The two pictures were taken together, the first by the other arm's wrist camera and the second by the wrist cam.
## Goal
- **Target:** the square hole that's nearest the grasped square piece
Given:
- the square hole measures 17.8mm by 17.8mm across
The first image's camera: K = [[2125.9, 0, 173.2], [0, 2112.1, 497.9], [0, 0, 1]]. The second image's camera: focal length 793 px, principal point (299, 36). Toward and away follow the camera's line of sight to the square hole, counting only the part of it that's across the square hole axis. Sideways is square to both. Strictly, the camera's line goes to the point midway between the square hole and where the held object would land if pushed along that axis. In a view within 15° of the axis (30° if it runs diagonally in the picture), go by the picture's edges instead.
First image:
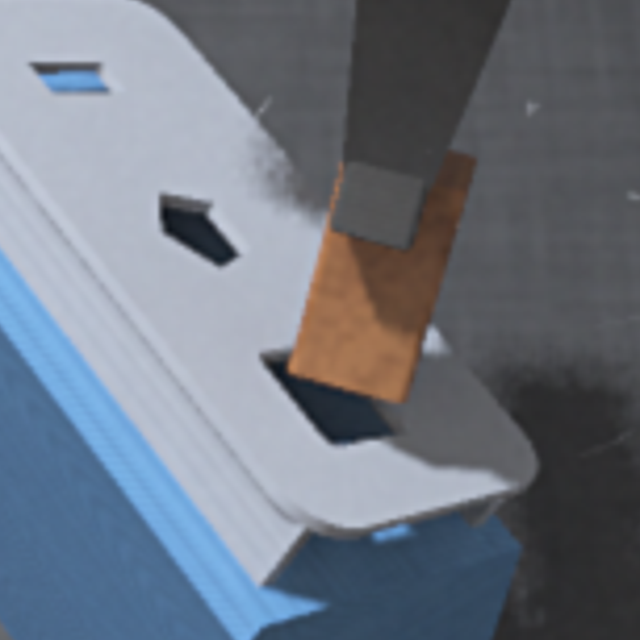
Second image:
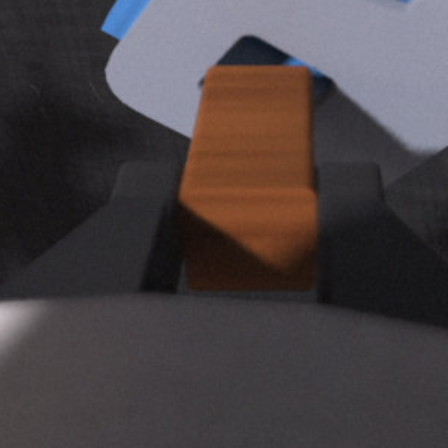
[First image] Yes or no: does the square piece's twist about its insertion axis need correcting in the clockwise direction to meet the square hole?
Yes
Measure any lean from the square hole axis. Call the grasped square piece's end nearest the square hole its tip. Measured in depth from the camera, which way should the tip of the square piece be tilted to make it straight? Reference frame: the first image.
Away from the camera
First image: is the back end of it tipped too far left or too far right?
left
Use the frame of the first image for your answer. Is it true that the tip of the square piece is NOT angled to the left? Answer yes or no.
yes
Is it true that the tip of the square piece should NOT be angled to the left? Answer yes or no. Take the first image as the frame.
no
